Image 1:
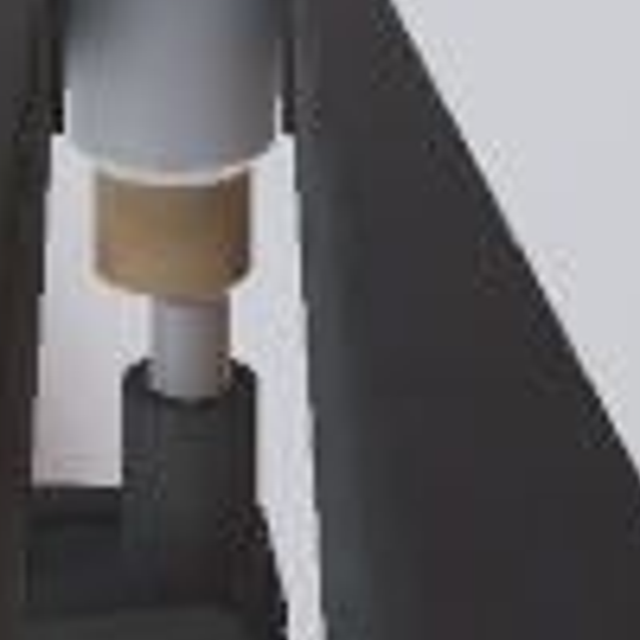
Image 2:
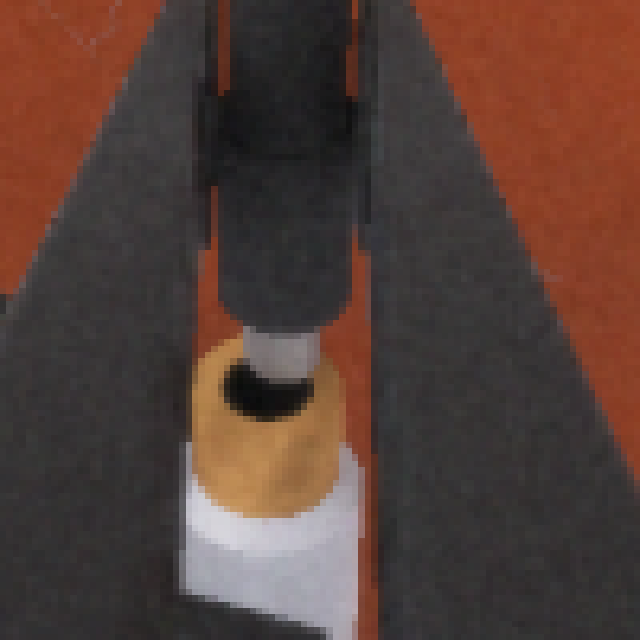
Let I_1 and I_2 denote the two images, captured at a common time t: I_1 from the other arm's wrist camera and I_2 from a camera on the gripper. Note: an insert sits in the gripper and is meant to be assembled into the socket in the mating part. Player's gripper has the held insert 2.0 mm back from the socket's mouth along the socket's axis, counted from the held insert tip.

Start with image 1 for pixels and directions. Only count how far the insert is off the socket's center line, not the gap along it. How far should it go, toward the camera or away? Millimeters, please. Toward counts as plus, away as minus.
+0.8 mm
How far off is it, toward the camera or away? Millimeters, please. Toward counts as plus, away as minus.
-0.8 mm
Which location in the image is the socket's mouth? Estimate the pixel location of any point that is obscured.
(172, 264)
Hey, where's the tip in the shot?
(189, 290)
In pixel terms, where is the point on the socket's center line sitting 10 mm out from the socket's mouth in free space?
(172, 414)
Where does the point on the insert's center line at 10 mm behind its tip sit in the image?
(189, 439)
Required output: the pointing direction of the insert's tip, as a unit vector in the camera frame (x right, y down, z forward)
[-0.01, -0.98, -0.19]
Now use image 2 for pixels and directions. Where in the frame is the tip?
(282, 354)
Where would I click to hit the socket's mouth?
(267, 387)
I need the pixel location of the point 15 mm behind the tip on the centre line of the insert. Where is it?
(285, 182)
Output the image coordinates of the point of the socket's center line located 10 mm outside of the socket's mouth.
(268, 275)
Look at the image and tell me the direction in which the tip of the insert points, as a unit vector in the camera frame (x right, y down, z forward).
[0.02, 0.83, 0.56]
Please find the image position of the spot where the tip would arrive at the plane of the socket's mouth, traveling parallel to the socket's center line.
(282, 377)
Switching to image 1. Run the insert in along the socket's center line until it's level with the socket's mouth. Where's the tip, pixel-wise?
(189, 259)
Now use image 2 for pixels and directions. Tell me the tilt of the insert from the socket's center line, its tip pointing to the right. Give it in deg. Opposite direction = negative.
0.0
